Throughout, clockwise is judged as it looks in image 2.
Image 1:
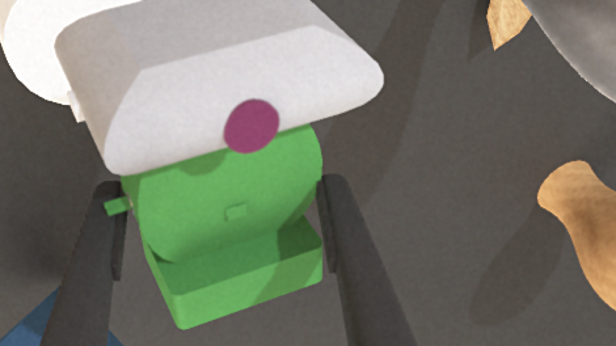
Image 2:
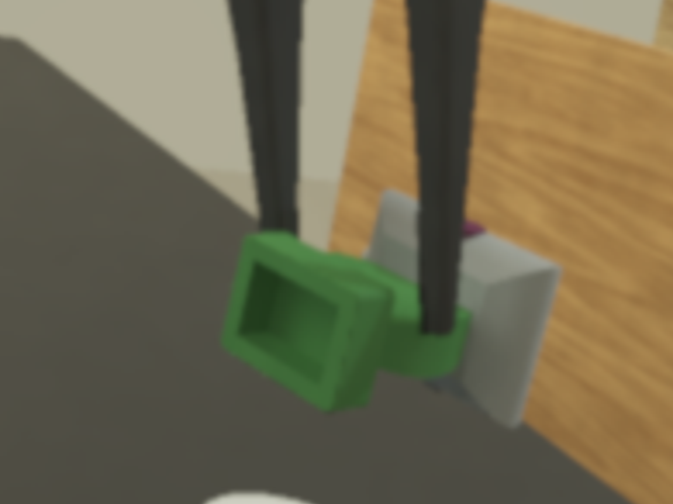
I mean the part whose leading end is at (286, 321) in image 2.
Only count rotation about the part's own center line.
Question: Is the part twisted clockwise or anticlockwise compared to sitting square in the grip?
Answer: Clockwise
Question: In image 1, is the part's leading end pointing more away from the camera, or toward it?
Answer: Away
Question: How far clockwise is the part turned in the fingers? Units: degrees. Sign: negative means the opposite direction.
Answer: 20
